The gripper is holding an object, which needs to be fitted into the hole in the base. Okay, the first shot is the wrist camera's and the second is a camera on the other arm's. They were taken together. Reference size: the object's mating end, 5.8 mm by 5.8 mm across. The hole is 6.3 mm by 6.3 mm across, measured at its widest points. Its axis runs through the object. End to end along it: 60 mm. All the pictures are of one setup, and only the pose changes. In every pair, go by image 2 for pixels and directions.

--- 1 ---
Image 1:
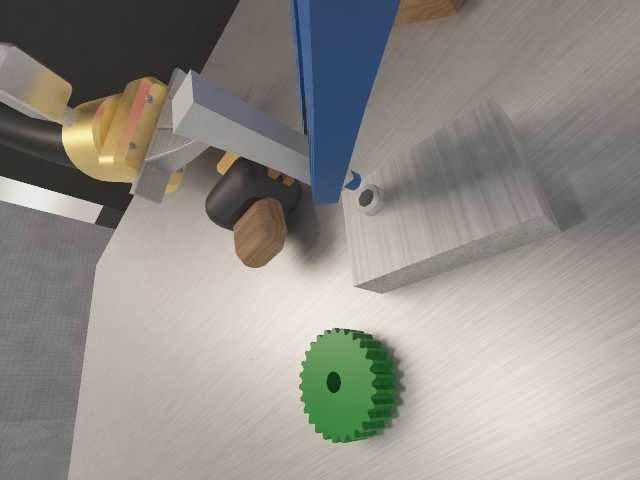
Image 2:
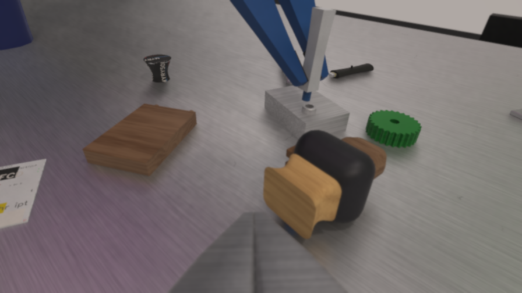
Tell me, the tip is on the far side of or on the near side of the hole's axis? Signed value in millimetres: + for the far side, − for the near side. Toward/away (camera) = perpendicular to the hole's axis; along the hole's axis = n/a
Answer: -2

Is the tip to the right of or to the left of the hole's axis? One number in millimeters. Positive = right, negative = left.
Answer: -3

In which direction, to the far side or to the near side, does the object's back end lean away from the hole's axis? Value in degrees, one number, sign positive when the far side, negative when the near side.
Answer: 3
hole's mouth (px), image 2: [309, 106]

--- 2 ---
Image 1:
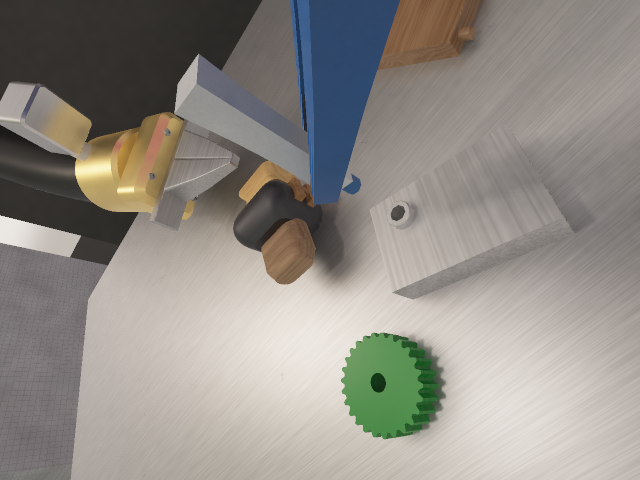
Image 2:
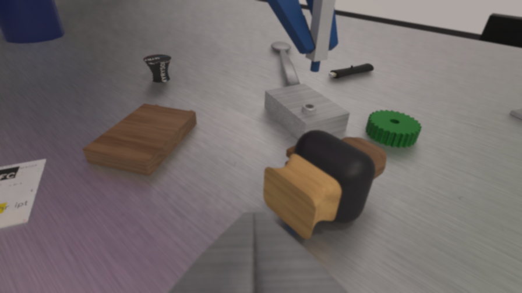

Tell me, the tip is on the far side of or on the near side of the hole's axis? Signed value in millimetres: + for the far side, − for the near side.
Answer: 0

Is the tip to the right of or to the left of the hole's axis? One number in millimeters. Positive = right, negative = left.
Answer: 0

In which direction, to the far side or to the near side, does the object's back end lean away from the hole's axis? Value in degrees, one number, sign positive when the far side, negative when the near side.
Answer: 0
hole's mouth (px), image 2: [309, 106]
